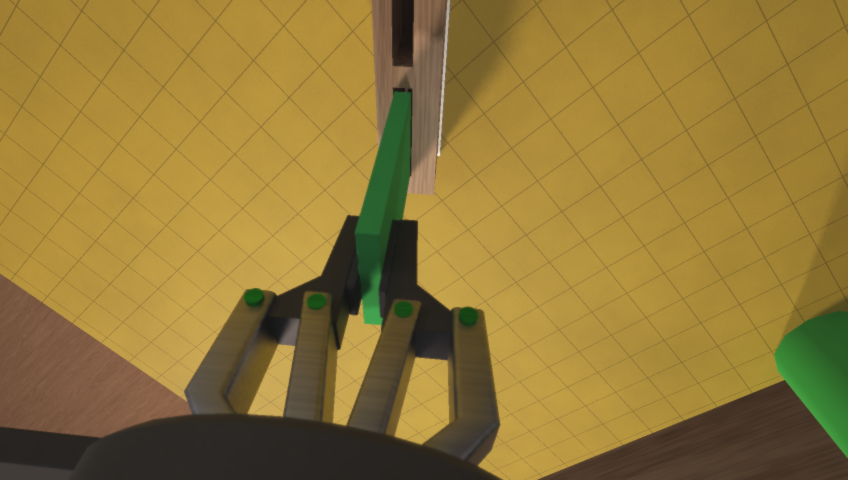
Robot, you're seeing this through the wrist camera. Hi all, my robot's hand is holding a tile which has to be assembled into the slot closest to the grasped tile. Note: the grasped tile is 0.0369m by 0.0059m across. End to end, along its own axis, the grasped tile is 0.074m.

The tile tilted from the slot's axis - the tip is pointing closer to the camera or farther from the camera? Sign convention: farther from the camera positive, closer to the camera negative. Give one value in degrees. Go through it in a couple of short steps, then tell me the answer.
If it were straight, the tile would be seen about 31° from end-on
It's seen about 32° from end-on
Its rear end leans 32 - 31 = 1° farther from the camera, so its tip points closer to the camera
So: -1
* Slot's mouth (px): x=402, y=135
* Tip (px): x=402, y=137
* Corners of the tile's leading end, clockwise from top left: x=394, y=91, x=411, y=92, x=410, y=177, x=395, y=176
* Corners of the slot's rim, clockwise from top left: x=392, y=87, x=412, y=88, x=411, y=176, x=394, y=175
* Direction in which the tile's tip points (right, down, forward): [0.10, -0.69, 0.72]
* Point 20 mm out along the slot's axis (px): x=396, y=164
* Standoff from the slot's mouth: 1.2 mm
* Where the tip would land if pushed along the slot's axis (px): x=403, y=135
